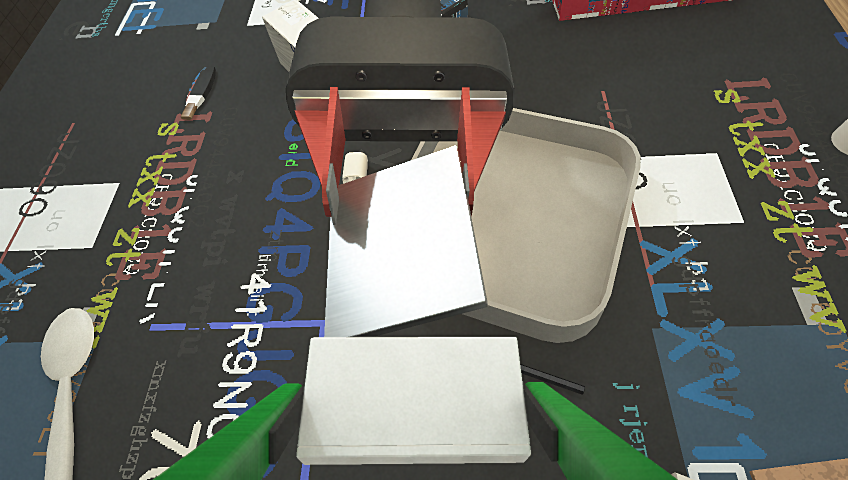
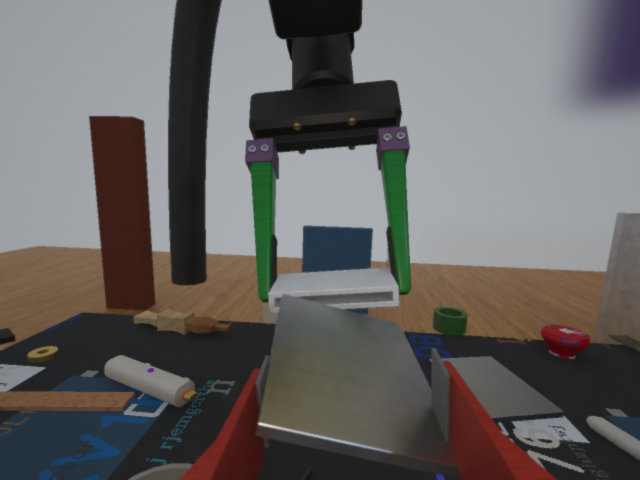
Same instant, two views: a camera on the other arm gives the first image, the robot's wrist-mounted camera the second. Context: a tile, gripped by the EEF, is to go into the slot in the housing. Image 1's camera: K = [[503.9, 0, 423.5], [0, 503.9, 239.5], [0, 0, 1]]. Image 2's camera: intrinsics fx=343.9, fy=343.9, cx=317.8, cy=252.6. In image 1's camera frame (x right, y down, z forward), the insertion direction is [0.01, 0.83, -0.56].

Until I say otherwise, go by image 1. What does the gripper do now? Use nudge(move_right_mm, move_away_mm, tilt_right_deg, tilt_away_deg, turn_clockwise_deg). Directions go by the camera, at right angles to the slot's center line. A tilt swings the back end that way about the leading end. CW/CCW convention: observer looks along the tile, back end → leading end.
nudge(3.4, -3.7, 4, -6, -21)

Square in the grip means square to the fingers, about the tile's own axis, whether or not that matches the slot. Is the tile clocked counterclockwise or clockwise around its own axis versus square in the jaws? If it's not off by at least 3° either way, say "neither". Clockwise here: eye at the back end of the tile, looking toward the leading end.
Clockwise
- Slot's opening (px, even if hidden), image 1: x=414, y=343
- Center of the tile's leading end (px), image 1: x=403, y=325
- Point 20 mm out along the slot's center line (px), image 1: x=414, y=287
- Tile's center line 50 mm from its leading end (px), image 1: x=396, y=214
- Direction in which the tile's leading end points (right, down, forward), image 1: [0.08, 0.77, -0.64]
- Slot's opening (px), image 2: x=333, y=300
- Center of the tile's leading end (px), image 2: x=340, y=312
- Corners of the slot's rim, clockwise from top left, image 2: x=274, y=298, x=392, y=292, x=393, y=301, x=275, y=307
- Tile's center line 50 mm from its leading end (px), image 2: x=353, y=384
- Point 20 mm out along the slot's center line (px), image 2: x=332, y=316
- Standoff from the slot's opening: 7.7 mm
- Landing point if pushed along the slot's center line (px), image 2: x=340, y=306
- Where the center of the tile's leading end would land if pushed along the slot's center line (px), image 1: x=403, y=347
